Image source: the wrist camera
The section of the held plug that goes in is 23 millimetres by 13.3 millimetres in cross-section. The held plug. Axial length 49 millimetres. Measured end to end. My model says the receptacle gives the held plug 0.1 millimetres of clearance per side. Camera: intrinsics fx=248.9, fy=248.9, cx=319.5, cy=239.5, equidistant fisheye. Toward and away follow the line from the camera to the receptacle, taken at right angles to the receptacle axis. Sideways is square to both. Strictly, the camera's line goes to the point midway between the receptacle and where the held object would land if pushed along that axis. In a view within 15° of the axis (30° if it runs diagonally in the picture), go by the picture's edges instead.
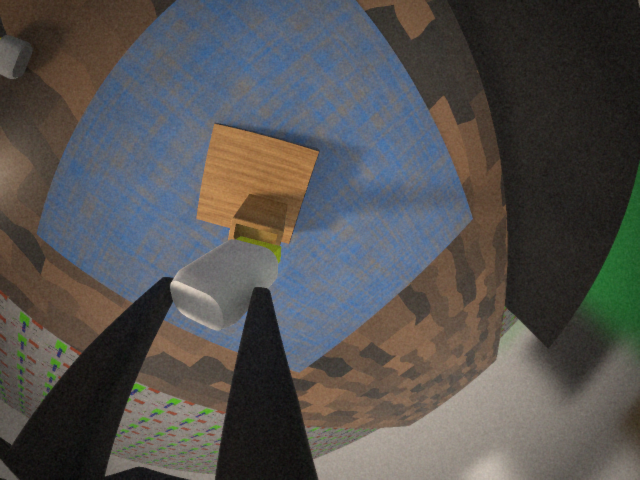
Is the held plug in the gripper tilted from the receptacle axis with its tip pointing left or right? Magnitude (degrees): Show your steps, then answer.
Tip at (260, 253)
30 mm back along its center line: (225, 281)
If it were straight, that would be at (250, 289)
The difference has a component of 26.8 px left
At about 2.46 px/mm, that's 26.8 / 2.46 = 10.9 mm
Its back end leans asin(10.9 / 30) = 21° that way, so its tip points right
Answer: 21° right
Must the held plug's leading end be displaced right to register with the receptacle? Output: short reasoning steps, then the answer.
Tip at (260, 253), receptacle at (254, 240)
Gap along the axis ≈ 11.4 mm
Pushed straight in, it lands at (263, 242)
Its miss has a component of 9.3 px right
Scale that way ≈ 1.83 px/mm
Offset = 9.3 / 1.83 = 5.1 mm
Answer: No
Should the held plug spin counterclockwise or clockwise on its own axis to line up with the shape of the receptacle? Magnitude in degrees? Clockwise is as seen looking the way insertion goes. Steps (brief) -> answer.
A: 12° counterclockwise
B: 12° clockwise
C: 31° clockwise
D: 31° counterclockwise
Across its tip, its midline runs from (241, 247) to (280, 258)
Matched to the receptacle, that would run from (241, 243) to (280, 262)
So it's rolled about 12° counterclockwise
Answer: B
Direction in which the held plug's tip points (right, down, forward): [0.29, -0.34, 0.90]
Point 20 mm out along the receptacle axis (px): (247, 258)
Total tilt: 22°
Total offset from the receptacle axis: 5.1 mm
